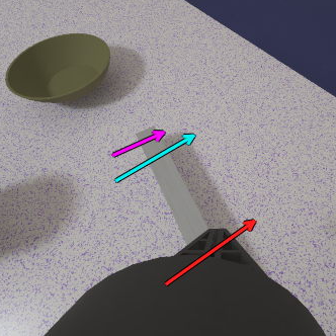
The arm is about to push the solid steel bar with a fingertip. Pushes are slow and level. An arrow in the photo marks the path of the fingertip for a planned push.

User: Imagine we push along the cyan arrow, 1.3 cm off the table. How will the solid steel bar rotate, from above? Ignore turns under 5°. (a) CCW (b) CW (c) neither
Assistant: b
